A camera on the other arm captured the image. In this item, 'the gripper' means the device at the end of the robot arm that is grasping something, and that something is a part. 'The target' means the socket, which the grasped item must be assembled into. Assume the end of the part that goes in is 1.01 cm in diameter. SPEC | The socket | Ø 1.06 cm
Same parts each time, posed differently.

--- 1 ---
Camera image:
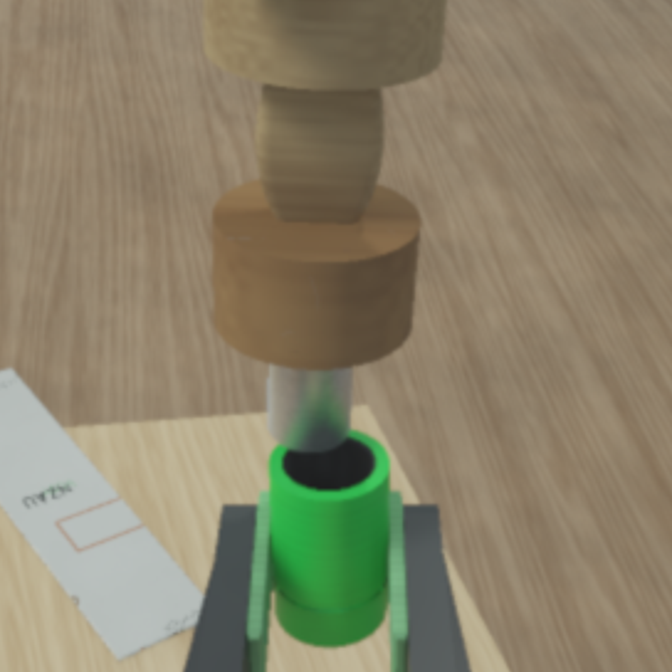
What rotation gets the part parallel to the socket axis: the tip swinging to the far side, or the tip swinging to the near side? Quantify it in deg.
far side, 1°
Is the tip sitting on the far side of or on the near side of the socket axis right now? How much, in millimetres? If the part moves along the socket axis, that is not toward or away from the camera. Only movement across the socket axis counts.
far side, 5 mm
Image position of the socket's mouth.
x=329, y=461
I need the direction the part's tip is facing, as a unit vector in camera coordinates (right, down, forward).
[-0.05, 0.87, 0.50]
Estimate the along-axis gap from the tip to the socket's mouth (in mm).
1 mm

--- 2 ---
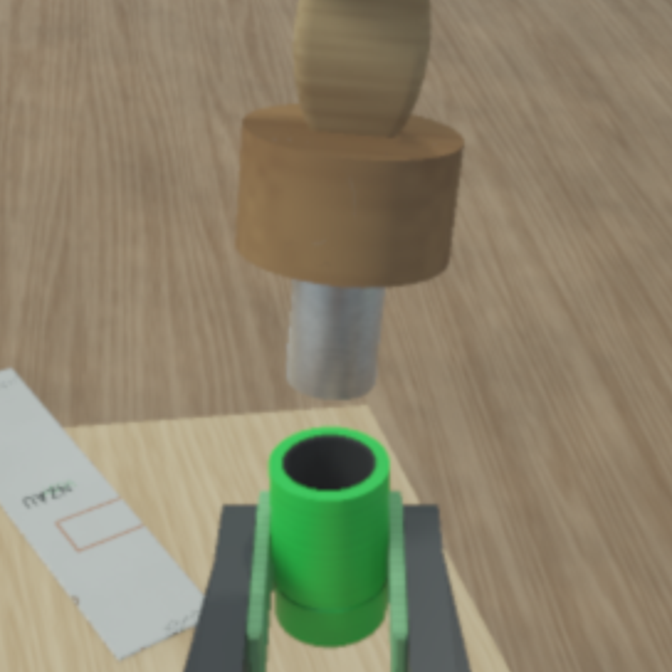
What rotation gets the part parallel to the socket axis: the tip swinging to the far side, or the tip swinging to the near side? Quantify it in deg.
far side, 9°
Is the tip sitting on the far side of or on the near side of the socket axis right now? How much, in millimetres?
near side, 3 mm
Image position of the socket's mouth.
x=329, y=461
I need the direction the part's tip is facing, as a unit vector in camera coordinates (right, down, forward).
[-0.09, 0.92, 0.38]
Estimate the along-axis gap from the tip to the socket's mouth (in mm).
13 mm

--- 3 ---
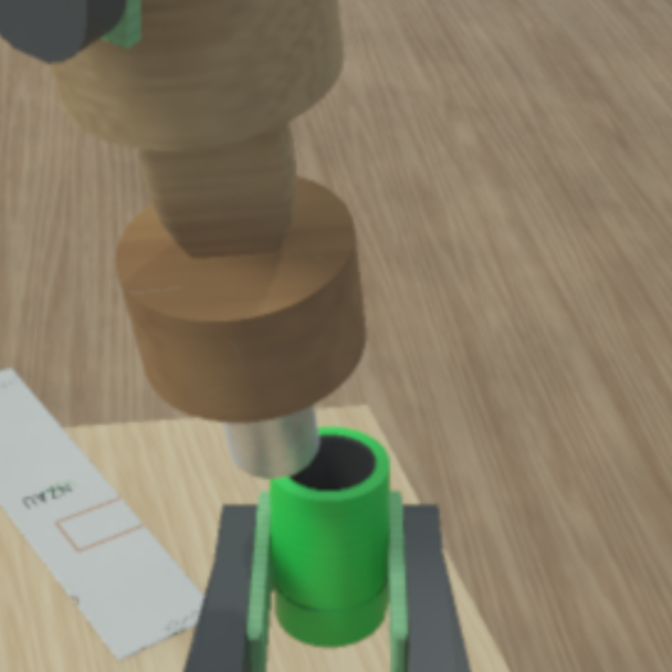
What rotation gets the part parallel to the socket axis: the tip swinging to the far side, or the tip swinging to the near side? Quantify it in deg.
near side, 10°
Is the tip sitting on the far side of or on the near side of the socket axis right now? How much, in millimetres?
near side, 8 mm
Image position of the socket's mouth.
x=329, y=461
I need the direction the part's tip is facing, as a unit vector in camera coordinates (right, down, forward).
[0.09, 0.74, 0.66]
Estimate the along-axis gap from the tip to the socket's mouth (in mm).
8 mm

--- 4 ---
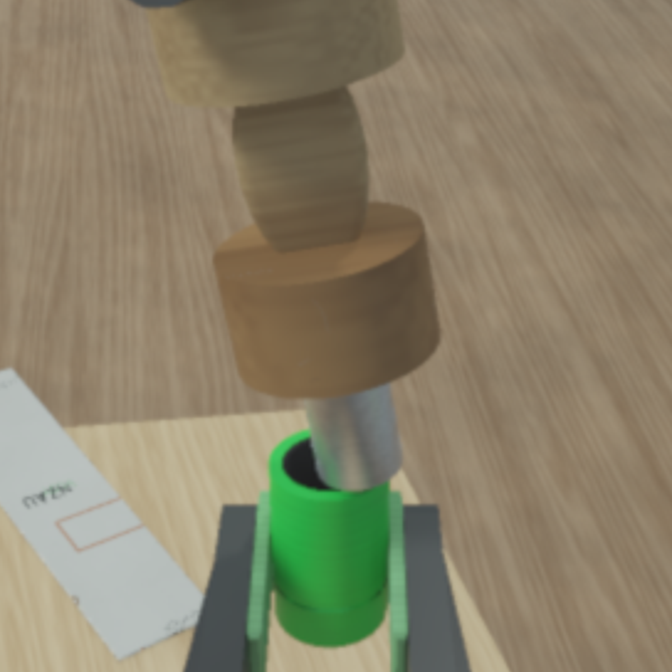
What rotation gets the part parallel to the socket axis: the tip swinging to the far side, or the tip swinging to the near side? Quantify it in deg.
far side, 6°
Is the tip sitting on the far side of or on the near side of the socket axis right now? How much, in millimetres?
near side, 3 mm
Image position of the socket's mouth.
x=329, y=461
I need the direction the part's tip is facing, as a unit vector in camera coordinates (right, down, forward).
[0.17, 0.89, 0.41]
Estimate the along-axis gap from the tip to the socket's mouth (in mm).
1 mm
